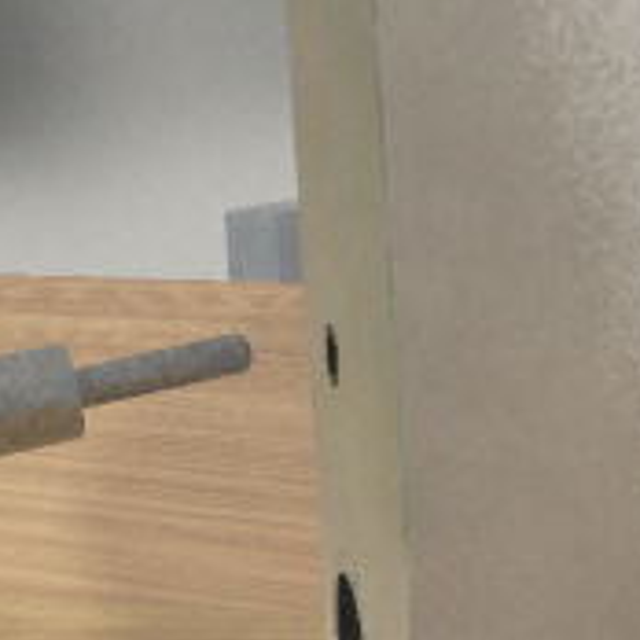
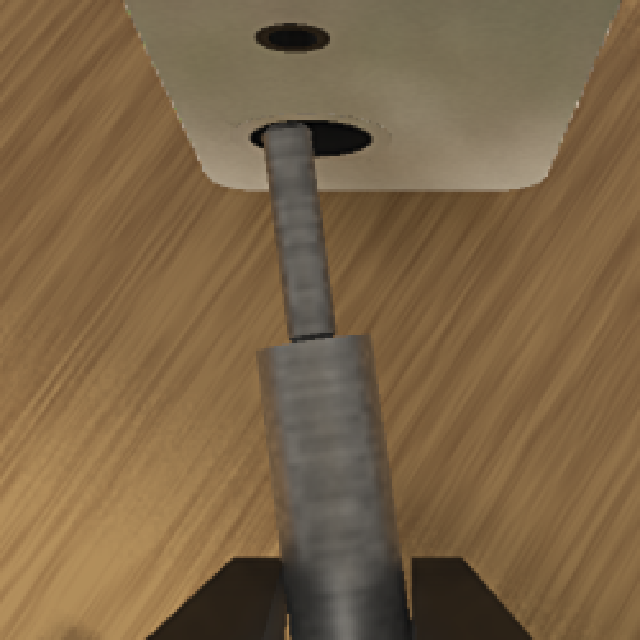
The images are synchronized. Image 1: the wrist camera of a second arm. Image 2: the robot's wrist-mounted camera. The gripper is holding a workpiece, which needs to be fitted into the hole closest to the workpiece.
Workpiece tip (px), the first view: x=247, y=350
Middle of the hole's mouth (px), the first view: x=332, y=355
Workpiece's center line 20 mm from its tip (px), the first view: x=49, y=395
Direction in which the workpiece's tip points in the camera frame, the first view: [0.95, -0.20, 0.24]
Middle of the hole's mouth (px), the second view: x=292, y=38
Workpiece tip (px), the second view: x=285, y=126
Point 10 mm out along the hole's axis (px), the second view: x=290, y=149
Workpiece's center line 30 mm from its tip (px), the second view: x=333, y=495
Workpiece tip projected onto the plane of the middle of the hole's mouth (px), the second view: x=287, y=33
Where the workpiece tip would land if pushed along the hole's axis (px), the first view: x=330, y=343

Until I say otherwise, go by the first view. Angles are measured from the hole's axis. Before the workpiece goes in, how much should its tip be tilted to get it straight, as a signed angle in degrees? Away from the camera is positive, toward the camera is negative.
-7°

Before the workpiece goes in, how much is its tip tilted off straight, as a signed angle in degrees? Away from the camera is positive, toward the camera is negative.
+7°

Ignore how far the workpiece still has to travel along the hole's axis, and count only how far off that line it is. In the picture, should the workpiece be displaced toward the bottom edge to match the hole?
Yes

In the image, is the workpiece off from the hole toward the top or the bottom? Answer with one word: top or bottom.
top

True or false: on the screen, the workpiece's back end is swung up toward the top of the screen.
False

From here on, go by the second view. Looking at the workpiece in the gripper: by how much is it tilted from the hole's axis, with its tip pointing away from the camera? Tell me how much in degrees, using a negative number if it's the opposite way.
-6

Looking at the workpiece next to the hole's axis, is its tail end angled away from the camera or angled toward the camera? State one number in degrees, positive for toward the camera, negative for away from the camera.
-6
